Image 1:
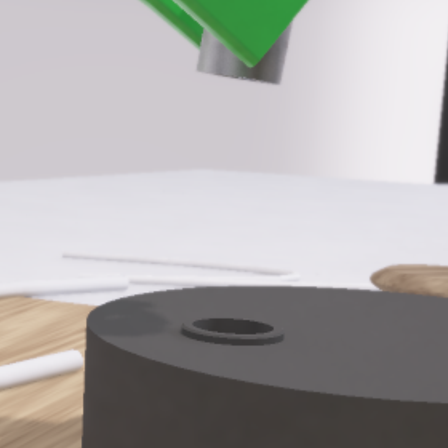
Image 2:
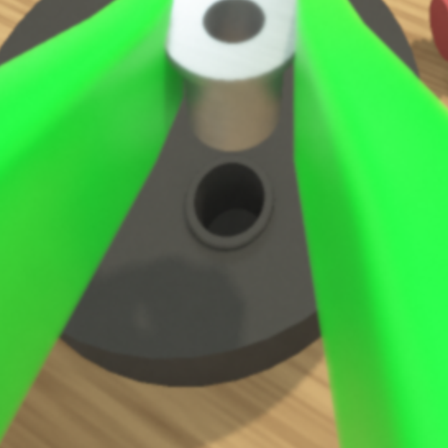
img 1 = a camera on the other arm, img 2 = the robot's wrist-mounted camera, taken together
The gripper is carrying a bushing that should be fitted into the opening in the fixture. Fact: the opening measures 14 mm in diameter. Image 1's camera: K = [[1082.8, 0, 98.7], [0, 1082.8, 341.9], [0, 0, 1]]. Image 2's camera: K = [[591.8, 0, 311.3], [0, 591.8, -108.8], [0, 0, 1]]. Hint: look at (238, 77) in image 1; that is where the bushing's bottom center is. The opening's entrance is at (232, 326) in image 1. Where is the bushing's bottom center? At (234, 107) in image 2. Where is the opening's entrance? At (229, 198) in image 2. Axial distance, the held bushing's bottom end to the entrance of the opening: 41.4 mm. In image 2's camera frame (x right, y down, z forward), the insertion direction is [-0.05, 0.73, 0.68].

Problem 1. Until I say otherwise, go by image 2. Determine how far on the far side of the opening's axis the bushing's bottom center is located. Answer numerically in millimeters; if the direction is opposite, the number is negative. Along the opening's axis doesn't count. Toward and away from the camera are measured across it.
-3
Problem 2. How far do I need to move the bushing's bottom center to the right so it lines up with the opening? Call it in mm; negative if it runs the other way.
-2
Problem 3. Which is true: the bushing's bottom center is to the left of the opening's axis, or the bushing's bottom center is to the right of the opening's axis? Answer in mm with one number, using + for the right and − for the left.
2
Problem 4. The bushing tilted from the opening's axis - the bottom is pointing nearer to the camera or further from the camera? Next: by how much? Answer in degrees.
7° nearer
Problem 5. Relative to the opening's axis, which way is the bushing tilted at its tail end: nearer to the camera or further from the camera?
further
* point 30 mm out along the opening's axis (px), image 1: (244, 149)
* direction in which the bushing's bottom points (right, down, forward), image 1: [-0.17, 0.96, 0.23]
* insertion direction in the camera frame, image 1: [-0.04, 0.98, 0.21]
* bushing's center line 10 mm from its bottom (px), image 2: (234, 64)
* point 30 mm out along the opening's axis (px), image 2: (220, 127)
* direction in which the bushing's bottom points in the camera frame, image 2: [-0.07, 0.81, 0.58]
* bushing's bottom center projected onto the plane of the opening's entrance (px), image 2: (243, 210)
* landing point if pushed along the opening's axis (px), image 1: (222, 329)
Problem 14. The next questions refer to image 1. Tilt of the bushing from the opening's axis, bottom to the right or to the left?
left
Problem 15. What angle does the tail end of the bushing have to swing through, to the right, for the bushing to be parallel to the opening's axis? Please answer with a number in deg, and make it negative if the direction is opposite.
-7
